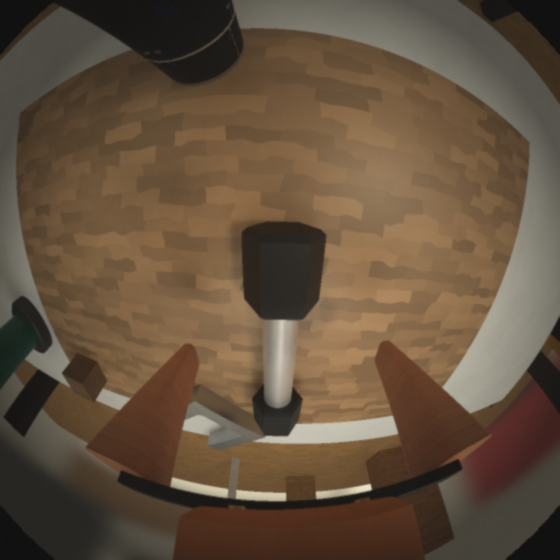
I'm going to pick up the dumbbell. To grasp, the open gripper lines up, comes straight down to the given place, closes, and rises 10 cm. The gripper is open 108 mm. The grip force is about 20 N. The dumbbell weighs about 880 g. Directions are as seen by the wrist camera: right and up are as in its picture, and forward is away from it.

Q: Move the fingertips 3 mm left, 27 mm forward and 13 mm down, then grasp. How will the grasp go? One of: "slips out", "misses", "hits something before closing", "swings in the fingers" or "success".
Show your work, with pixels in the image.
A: Open fingertips: (207, 359) and (356, 357)
Their height above the table: 29 mm
Way in: clear.
The fingers overlap it by 4 mm from their tips.
They meet a corner or a slope.
That's too steep for friction to hold.
Answer: slips out

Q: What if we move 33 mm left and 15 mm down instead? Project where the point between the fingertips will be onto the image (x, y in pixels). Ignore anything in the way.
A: (233, 378)

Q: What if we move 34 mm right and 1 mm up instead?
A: (346, 352)

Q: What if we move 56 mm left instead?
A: (193, 353)

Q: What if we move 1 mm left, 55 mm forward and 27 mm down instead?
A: (284, 364)

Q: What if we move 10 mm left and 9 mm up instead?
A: (270, 342)

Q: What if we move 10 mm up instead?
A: (288, 340)
